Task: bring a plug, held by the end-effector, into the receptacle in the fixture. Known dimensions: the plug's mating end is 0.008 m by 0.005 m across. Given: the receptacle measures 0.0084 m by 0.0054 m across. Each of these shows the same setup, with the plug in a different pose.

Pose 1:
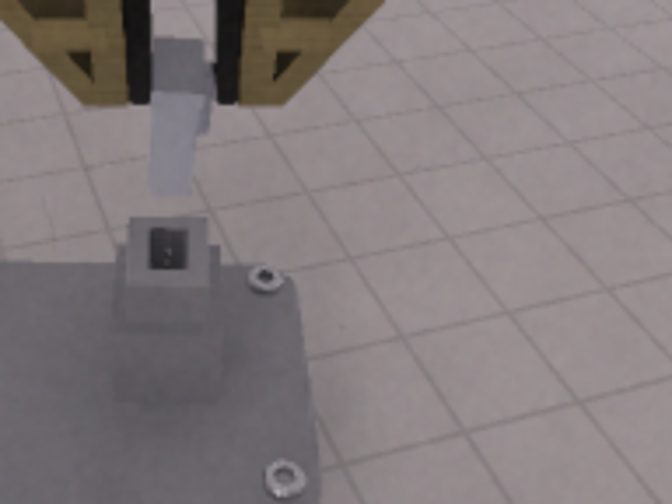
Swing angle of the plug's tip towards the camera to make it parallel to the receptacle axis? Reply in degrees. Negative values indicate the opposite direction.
6

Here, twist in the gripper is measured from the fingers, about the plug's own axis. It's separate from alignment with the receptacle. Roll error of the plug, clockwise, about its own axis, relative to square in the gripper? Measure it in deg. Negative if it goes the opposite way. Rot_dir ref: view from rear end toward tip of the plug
0

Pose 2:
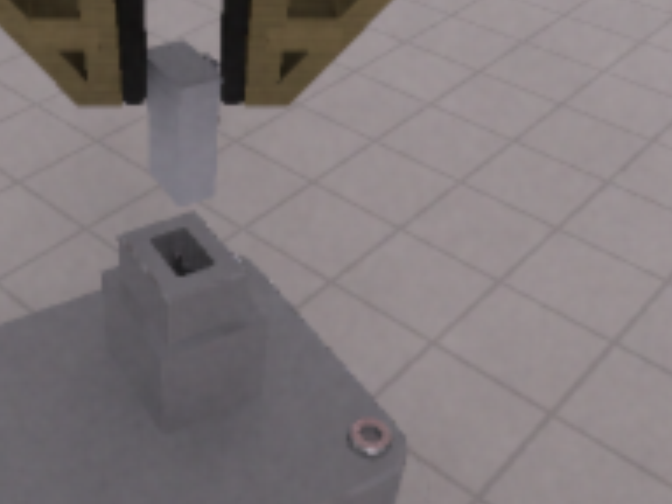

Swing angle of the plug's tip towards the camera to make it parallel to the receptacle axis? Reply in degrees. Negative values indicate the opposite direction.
0

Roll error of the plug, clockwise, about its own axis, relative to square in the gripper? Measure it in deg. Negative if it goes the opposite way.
-28

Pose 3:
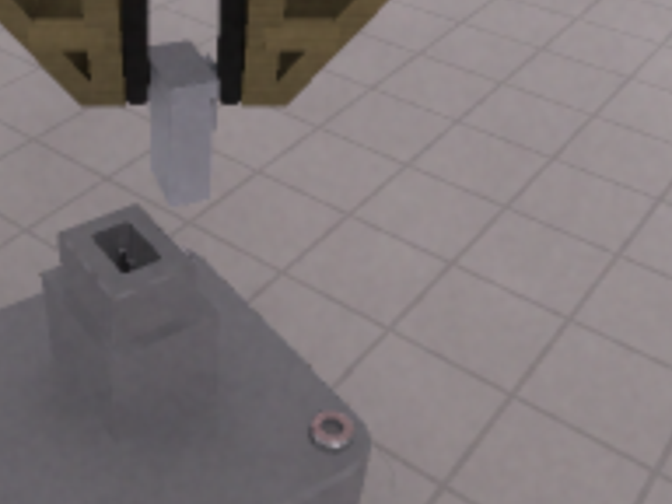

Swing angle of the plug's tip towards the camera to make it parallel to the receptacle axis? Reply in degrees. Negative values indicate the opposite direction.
0

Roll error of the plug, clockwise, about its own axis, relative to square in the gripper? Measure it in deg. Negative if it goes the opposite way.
-18

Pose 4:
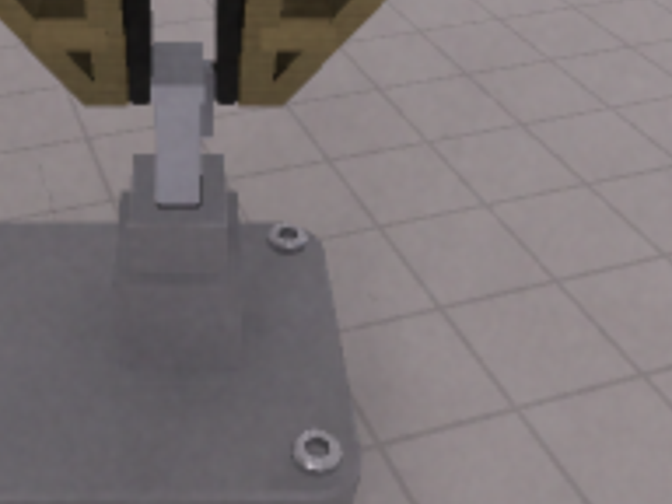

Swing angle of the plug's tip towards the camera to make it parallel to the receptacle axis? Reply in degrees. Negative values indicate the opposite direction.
0

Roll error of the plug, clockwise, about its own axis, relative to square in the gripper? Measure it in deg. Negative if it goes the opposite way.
0

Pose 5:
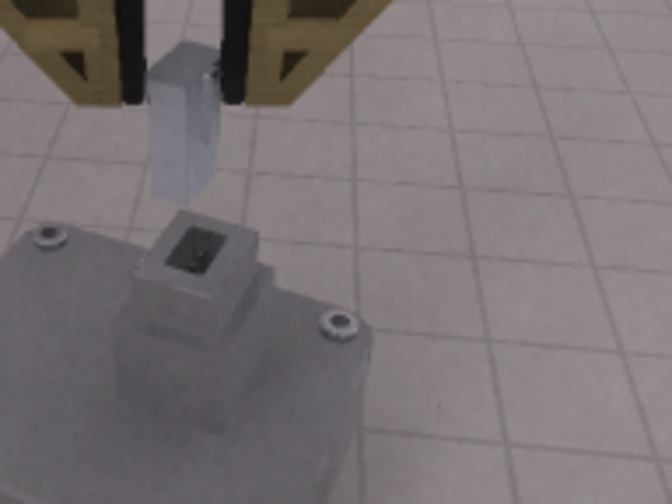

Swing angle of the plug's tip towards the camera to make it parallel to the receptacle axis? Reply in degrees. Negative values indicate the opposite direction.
0

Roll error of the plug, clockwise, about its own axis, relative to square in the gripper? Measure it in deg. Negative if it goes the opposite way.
29

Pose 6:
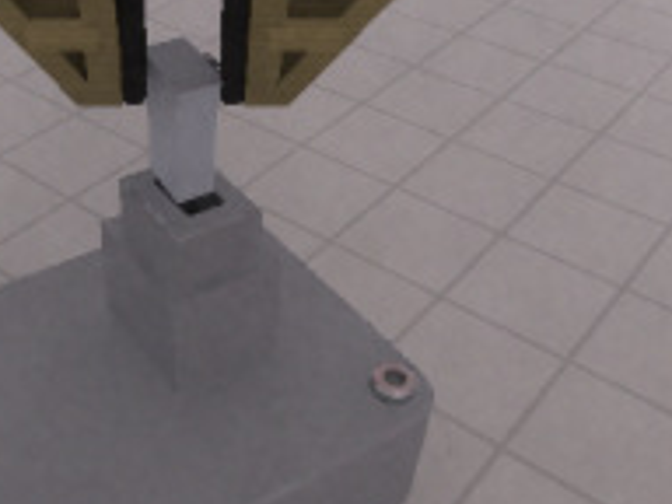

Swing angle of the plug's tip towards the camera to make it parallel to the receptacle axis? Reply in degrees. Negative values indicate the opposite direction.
6

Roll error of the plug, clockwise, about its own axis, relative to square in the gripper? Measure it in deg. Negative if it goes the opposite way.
-27

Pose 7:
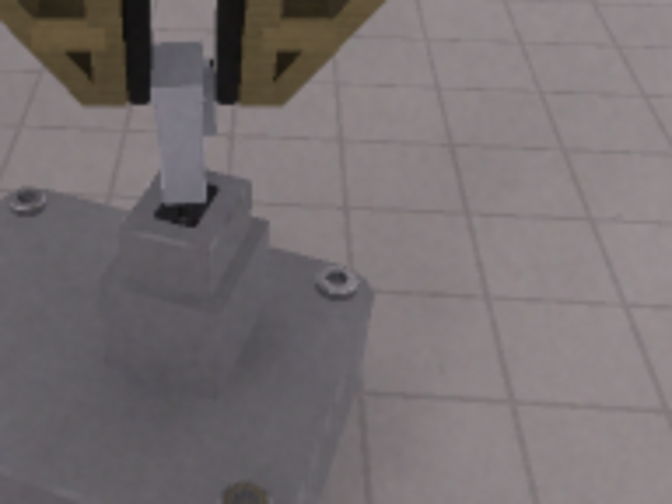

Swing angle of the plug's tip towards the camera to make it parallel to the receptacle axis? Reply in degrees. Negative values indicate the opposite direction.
0

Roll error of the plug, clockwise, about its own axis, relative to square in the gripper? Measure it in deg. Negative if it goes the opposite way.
0
